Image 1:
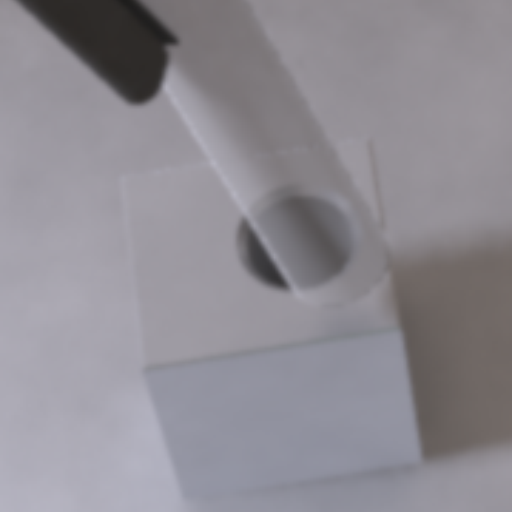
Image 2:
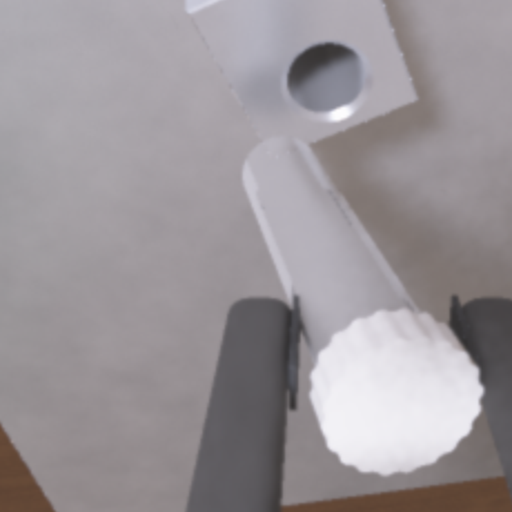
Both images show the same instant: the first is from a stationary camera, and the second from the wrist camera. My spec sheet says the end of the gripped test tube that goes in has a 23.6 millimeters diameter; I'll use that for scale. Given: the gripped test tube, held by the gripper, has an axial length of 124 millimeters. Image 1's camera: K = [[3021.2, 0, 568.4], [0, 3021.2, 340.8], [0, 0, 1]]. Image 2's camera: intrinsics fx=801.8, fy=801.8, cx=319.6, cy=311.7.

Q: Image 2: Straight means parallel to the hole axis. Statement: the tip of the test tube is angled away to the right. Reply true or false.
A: false
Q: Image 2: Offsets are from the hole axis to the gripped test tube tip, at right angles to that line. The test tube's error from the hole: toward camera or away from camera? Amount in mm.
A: Away from camera, 14.3 mm.
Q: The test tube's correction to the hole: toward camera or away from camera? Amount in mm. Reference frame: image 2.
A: Toward camera, 14.3 mm.
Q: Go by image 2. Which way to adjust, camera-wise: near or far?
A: Near.
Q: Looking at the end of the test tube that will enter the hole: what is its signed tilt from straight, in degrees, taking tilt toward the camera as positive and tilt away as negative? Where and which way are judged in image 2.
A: -18°
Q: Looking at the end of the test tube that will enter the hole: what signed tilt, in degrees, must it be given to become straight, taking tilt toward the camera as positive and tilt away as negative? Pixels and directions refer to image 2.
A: 18°
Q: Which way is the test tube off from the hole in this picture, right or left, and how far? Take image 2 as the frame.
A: Left, 19.3 mm
